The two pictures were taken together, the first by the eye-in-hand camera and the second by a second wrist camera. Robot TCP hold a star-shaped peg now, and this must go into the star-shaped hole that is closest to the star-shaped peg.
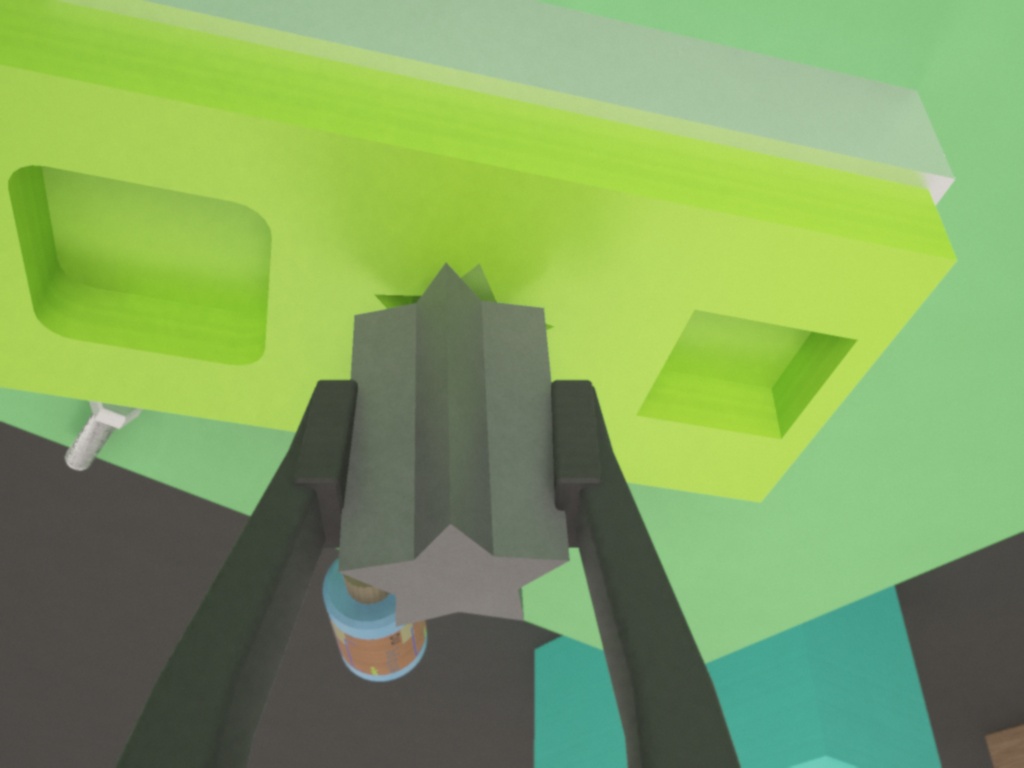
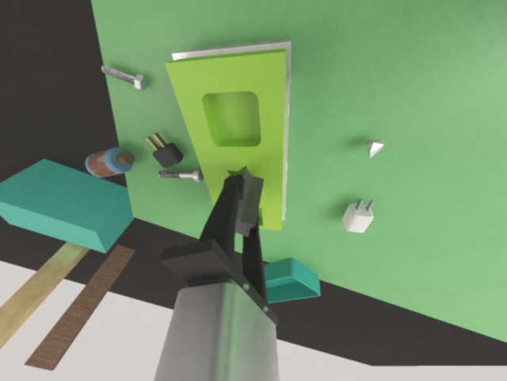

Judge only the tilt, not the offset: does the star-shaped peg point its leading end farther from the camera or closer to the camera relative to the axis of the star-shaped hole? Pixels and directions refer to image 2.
closer

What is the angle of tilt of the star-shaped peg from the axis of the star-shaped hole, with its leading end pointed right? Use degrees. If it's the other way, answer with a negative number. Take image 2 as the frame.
-1.1

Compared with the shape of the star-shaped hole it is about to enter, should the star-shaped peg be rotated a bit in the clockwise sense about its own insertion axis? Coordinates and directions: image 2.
Yes

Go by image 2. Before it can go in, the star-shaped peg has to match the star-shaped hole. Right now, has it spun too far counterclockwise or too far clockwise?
counterclockwise

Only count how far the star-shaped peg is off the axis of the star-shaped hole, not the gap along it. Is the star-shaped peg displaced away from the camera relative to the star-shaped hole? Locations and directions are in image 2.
No
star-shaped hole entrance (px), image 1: (460, 330)
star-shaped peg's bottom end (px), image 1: (451, 331)
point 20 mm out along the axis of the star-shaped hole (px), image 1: (454, 411)
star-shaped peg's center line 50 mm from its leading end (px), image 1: (455, 573)
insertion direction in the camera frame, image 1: [0.02, -0.77, 0.64]
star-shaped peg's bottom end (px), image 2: (246, 181)
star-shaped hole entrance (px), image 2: (242, 179)
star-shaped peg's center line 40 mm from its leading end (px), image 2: (237, 214)
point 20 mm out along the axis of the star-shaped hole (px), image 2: (238, 192)
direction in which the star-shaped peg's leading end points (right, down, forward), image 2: [0.16, -0.73, 0.67]
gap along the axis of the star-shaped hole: 6 mm
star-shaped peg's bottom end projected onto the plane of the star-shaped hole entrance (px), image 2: (247, 177)
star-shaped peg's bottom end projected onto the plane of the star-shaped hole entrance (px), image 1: (452, 308)

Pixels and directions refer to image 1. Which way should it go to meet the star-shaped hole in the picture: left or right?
Right

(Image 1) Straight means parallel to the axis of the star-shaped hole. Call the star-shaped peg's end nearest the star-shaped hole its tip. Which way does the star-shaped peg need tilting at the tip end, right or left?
Right

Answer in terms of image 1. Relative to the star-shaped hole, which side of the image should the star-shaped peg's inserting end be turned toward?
Right
